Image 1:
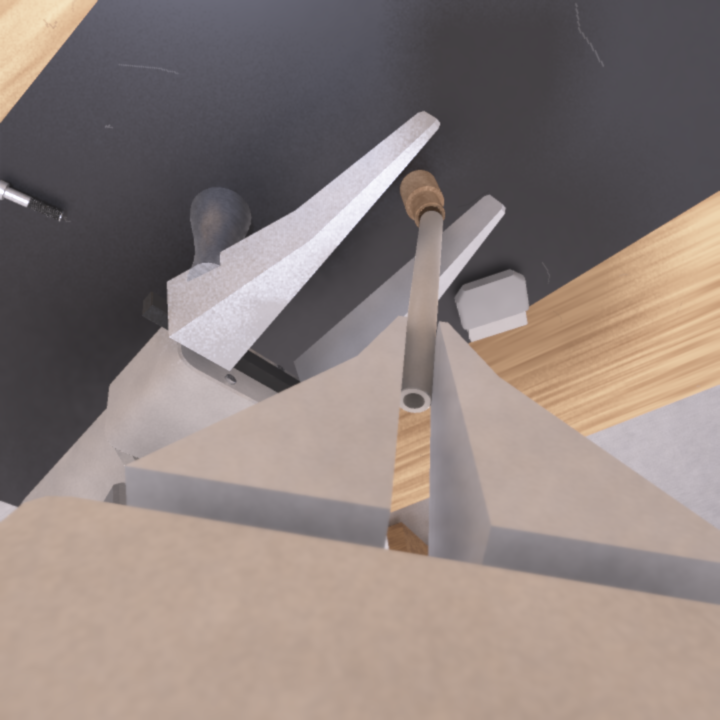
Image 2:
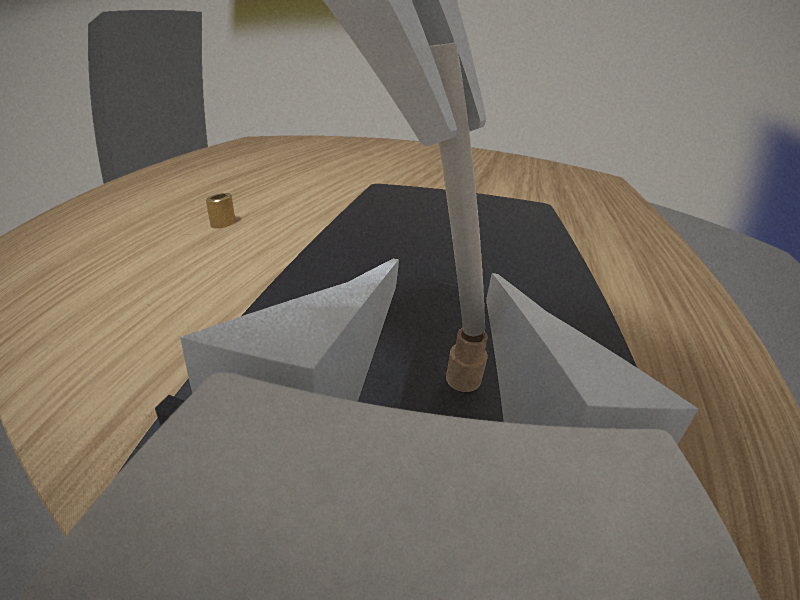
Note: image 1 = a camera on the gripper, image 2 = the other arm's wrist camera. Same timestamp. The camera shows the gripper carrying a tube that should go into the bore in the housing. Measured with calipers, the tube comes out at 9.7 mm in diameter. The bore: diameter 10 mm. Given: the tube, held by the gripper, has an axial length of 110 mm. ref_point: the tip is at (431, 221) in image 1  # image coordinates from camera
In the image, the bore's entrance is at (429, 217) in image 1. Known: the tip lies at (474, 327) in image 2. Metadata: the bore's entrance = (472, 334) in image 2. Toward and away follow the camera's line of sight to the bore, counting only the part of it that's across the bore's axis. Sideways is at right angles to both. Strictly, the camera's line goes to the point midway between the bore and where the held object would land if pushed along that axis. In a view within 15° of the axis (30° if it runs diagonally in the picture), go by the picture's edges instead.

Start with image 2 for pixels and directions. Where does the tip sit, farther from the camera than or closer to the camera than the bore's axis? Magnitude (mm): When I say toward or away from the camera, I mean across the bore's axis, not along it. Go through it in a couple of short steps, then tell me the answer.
Image 2: tip at (474, 327), bore at (472, 334)
Image 1: tip at (431, 221), bore at (429, 217)
Let g be the gap along the axis, d the offset away from image 2's camera, and s the offset to the right in image 2
s ≈ 0.0 mm
In image 2 it looks 2.9 mm out along the axis: 0.79 g + 0.62 d = 2.9
In image 1 it looks -0.1 mm across the axis (right is positive): 0.99 d + 0.15 s = -0.1
Solving: g = 3.8 mm, d = -0.1 mm
=> closer, 0.1 mm
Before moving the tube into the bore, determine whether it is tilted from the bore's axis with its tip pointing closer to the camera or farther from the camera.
farther
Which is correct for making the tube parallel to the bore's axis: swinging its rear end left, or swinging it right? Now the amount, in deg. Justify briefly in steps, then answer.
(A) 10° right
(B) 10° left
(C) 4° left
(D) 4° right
Tip at (474, 327)
50 mm back along its center line: (464, 226)
If it were straight, that would be at (493, 217)
The difference has a component of 25.7 px left
At about 2.85 px/mm, that's 25.7 / 2.85 = 9.0 mm
Its rear end leans asin(9.0 / 50) = 10° that way, so its tip points right
=> A
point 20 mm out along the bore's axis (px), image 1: (439, 241)
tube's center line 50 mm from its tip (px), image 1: (425, 283)
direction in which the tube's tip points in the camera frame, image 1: [0.14, -0.64, 0.75]
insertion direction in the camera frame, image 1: [-0.11, -0.69, 0.72]
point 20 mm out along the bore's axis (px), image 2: (480, 296)
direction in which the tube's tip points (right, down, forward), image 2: [0.18, 0.76, 0.63]
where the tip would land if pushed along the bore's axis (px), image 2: (472, 334)
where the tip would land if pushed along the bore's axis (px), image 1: (429, 217)
